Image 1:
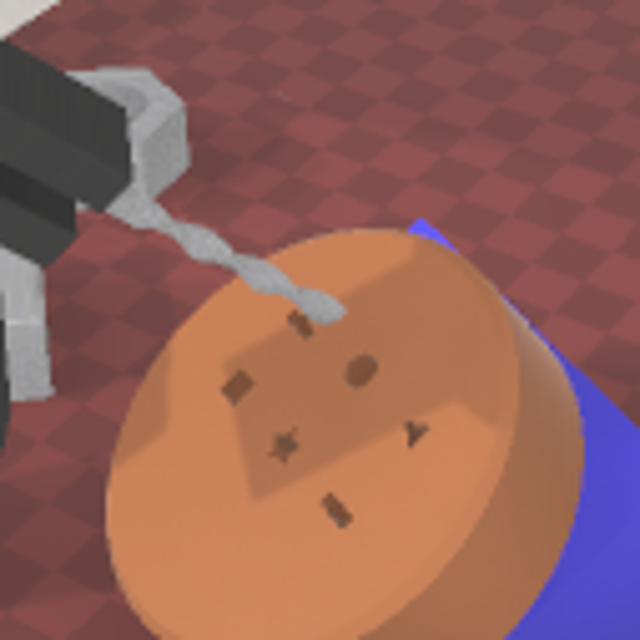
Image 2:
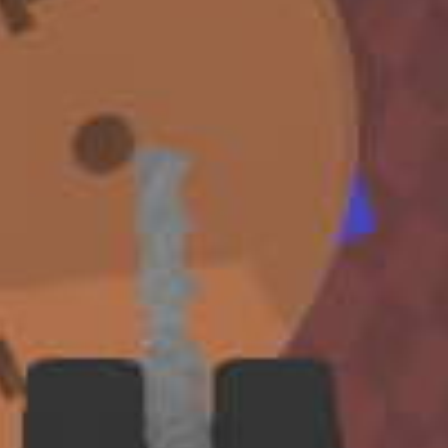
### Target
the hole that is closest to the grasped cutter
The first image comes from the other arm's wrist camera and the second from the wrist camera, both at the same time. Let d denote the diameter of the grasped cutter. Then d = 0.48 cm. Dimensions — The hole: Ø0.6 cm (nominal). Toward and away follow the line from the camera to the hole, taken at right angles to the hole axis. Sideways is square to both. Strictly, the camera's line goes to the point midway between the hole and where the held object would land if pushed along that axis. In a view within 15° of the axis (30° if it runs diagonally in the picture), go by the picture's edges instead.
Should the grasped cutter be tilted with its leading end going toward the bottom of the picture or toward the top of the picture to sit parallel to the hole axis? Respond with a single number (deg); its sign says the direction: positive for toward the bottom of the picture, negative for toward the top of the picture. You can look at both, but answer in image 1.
13

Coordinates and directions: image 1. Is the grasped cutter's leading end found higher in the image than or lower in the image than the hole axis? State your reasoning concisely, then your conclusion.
Leading end at [335, 315], hole at [360, 370]
Gap along the axis ≈ 10.4 mm
Pushed straight in, it lands at [368, 347]
Its miss has a component of 22.2 px toward the top of the picture
Scale that way ≈ 6.27 px/mm
Offset = 22.2 / 6.27 = 3.5 mm
=> higher

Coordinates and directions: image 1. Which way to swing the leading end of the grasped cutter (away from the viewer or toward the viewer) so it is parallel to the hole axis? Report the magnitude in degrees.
away, 10°

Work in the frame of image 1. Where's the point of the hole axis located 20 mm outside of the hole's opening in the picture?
[294, 309]

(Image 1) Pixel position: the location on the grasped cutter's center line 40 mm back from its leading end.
[134, 208]

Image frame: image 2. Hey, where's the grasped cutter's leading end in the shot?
[162, 158]

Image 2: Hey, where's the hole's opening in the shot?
[104, 144]

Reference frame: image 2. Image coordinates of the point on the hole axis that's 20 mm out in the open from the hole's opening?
[168, 250]

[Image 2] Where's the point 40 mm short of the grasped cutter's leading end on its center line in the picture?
[174, 379]

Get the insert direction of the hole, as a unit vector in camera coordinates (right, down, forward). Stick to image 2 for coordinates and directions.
[-0.27, -0.55, 0.79]

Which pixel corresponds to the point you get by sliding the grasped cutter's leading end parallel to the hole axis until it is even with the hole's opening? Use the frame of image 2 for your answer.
[128, 106]
